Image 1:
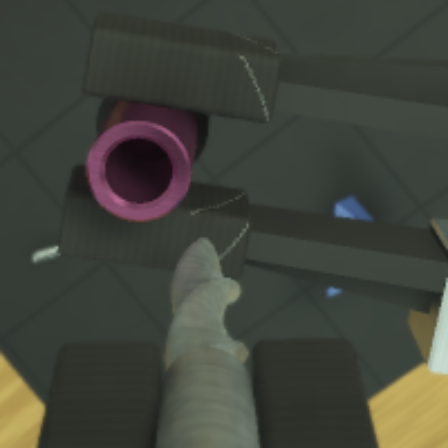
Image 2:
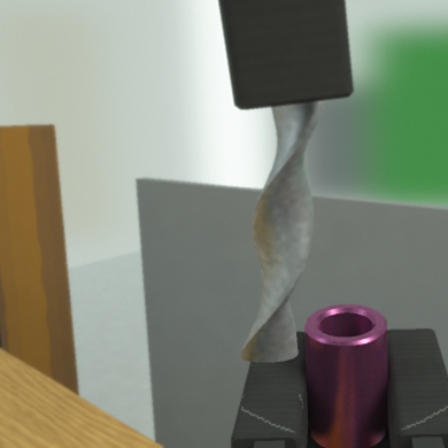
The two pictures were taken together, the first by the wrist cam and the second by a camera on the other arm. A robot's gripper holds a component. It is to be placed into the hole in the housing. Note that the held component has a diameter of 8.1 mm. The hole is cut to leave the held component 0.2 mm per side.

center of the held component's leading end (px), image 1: [205, 269]
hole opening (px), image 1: [138, 172]
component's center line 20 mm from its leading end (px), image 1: [206, 321]
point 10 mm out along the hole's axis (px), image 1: [129, 200]
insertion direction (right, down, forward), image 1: [0.02, -0.17, 0.99]
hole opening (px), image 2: [345, 321]
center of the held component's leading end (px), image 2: [269, 354]
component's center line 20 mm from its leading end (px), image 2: [283, 218]
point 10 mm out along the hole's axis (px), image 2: [344, 262]
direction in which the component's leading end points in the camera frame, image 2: [-0.12, 0.97, 0.23]
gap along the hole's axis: 0.7 mm
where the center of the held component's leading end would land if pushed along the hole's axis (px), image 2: [269, 359]
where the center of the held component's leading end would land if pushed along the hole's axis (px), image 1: [206, 266]

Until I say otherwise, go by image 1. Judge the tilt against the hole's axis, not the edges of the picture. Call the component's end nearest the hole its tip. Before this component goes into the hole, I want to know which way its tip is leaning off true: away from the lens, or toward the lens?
Away from the lens

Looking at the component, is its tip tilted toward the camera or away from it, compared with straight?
away

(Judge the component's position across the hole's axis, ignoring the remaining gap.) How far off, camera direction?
10.6 mm too far from the camera.

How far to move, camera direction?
10.6 mm toward the camera.

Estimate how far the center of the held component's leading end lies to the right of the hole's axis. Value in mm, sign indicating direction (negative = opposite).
10.5

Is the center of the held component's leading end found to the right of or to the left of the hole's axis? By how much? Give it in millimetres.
10.5 mm right
